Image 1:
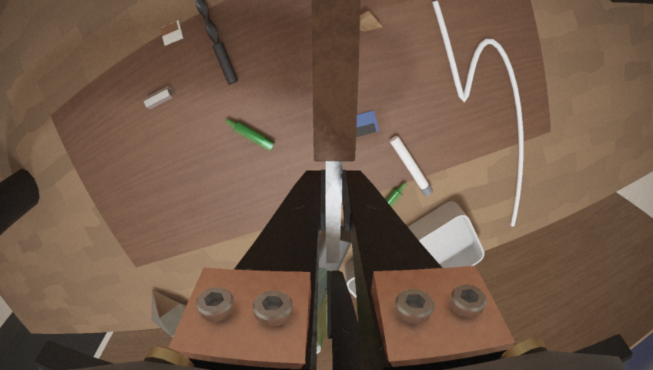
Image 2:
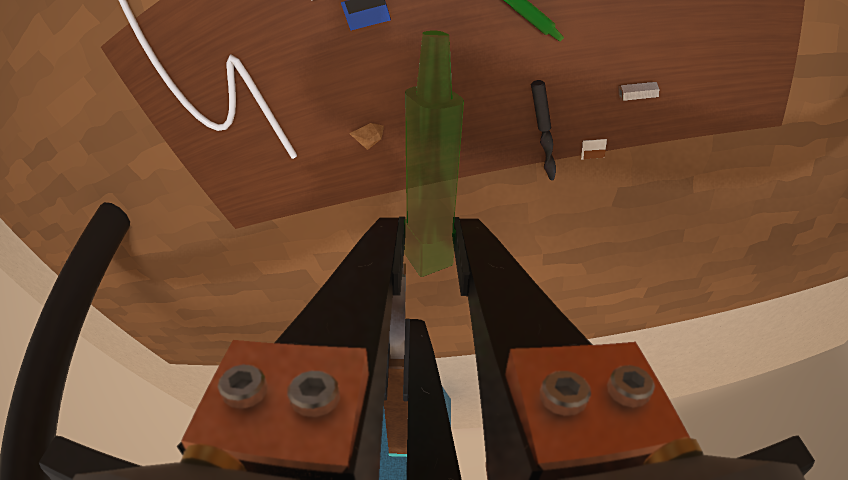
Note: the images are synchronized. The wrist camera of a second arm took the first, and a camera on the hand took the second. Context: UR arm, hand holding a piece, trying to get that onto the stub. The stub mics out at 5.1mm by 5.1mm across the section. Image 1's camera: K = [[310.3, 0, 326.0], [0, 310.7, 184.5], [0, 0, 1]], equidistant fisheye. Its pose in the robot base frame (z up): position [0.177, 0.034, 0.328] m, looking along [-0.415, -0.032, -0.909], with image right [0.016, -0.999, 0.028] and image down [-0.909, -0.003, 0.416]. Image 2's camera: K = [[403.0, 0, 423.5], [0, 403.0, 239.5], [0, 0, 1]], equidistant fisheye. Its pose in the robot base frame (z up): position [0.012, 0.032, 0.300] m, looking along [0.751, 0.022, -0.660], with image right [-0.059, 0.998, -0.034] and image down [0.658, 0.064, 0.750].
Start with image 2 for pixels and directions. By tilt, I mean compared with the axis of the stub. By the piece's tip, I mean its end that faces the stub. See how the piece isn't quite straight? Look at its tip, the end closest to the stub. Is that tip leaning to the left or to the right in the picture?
Right
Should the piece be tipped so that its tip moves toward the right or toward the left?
Its tip should move toward the left.
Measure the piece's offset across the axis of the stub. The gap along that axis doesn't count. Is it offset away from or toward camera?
Toward
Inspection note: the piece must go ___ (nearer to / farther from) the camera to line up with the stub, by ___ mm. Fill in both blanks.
Farther from, 2 mm
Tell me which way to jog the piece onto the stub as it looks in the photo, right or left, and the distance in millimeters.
Left, 9 millimeters
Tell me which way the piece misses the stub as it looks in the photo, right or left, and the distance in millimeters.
Right, 9 millimeters
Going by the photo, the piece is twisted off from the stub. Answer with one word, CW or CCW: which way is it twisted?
CCW
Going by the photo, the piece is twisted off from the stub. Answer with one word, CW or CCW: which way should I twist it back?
CW
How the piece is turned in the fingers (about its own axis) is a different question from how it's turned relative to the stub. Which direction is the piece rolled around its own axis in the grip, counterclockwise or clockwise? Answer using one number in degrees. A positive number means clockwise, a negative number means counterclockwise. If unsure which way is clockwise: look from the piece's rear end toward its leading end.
-28
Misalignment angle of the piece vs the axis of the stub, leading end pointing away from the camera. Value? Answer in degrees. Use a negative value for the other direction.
1
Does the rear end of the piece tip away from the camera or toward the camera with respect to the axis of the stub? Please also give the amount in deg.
toward, 1°
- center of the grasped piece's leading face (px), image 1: x=310, y=273
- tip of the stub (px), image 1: x=332, y=259
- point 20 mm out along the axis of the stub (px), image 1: x=331, y=291
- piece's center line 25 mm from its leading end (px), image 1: x=314, y=310
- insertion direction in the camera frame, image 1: [0.00, -0.86, -0.51]
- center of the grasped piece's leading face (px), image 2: x=428, y=259
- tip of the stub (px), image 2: x=396, y=268
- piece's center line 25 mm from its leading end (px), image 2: x=431, y=182
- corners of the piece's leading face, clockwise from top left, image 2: x=403, y=253, x=435, y=242, x=454, y=265, x=420, y=278
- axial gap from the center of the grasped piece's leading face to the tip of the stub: 6 mm
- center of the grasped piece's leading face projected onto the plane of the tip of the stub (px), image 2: x=427, y=274
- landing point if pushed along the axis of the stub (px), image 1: x=310, y=262
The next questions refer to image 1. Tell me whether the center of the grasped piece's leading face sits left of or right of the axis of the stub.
left
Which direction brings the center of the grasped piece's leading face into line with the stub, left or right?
right
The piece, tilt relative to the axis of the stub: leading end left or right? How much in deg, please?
left, 2°
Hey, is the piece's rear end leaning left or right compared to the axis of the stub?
right
